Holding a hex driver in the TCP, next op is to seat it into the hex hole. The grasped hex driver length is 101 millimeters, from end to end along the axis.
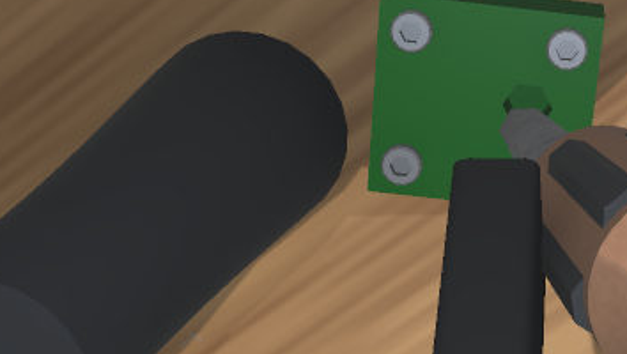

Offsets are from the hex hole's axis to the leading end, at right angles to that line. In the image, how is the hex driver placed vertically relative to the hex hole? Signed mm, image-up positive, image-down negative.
-1.4 mm
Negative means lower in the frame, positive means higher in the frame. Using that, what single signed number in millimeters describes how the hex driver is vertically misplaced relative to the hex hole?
-1.4 mm
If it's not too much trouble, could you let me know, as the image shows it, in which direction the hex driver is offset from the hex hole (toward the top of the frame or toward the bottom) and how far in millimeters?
Toward the bottom of the frame, 1.4 mm
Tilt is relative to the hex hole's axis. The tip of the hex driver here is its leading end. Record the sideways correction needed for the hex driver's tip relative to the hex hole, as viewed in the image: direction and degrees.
Right, 11°
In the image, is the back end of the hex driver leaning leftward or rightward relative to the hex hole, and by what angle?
Rightward, 11°
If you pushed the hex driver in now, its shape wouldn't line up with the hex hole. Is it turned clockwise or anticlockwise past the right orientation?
It's turned anticlockwise past it.
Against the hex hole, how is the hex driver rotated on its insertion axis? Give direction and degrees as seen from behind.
Anticlockwise 7°
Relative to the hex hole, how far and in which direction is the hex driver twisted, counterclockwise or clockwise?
It's twisted 7° counterclockwise.
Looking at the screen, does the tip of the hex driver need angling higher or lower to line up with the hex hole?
Higher
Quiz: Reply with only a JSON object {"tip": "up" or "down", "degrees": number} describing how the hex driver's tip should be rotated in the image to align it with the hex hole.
{"tip": "up", "degrees": 6}
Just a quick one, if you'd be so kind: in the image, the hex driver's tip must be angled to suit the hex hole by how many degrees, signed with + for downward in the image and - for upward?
-6°
